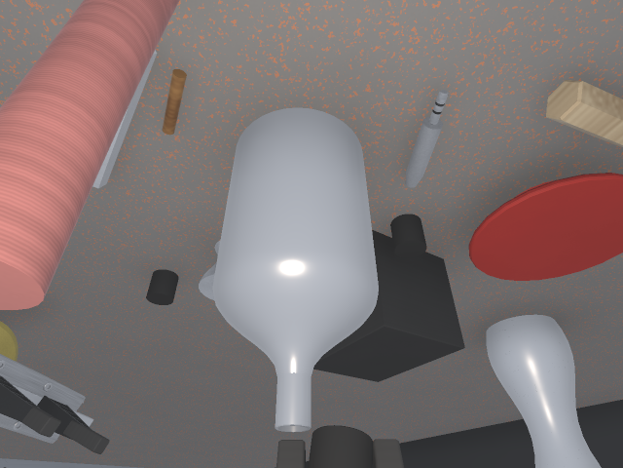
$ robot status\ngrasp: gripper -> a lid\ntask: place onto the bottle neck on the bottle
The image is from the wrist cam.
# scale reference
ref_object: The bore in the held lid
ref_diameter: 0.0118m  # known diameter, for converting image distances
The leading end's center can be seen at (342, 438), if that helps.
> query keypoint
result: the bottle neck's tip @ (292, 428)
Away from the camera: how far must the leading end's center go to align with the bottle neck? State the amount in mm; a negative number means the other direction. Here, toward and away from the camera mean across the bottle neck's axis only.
+4.1

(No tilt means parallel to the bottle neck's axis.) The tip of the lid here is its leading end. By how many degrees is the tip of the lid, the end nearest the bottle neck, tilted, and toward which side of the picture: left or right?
8° to the right

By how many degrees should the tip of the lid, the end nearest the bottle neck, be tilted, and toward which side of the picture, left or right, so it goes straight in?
8° to the left

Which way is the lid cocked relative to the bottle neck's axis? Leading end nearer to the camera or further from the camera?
further

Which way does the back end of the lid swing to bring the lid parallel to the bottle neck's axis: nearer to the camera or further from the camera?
further

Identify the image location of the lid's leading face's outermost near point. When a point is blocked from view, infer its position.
(344, 425)

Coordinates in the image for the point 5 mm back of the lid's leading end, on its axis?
(340, 457)

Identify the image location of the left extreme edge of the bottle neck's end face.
(275, 428)

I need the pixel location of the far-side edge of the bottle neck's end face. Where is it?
(293, 432)

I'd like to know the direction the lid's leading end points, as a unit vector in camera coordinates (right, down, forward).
[0.14, -0.67, 0.73]

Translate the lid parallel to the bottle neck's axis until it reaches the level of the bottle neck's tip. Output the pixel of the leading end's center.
(341, 425)
